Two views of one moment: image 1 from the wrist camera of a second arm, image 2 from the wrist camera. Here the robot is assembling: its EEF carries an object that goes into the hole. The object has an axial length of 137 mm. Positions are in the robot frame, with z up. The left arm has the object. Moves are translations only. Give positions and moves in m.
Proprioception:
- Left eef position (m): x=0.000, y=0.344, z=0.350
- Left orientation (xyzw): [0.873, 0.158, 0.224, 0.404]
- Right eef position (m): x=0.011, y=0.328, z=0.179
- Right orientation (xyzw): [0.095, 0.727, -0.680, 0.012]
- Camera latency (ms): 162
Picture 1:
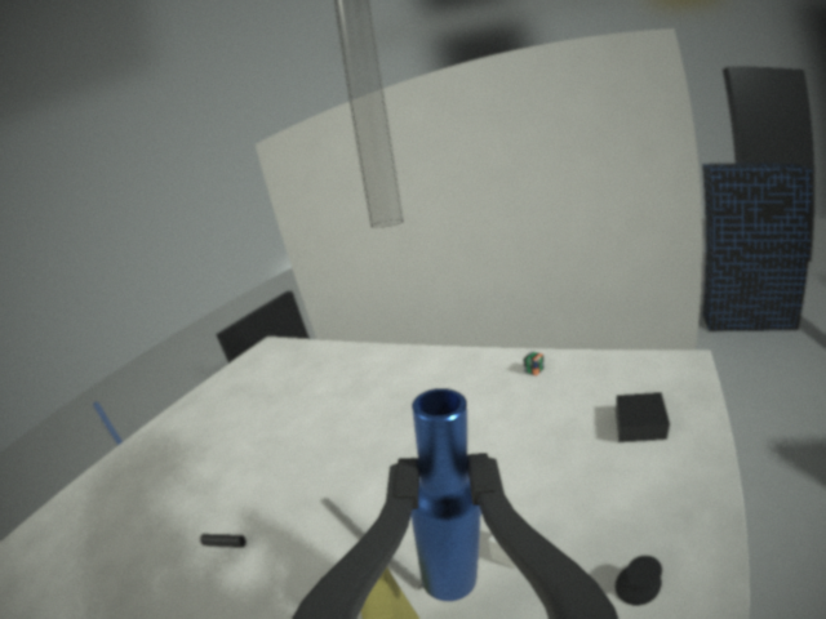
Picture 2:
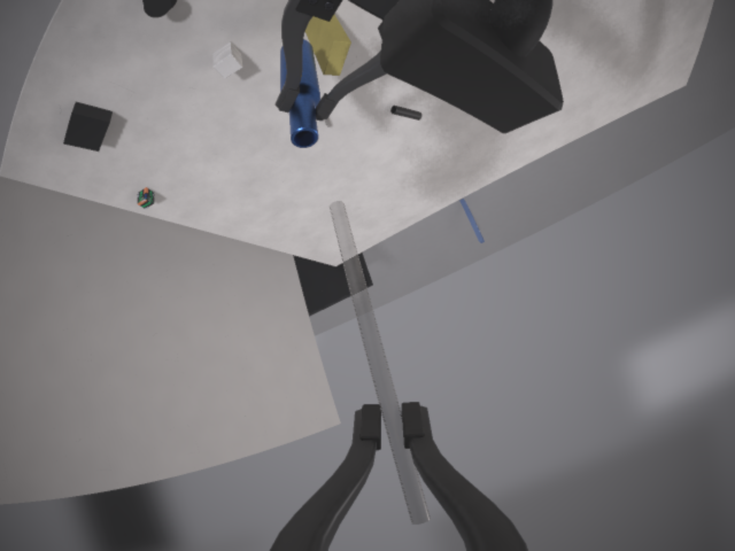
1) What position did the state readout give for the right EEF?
x=0.011, y=0.328, z=0.179
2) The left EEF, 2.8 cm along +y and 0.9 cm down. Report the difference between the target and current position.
x=0.000, y=0.028, z=-0.009
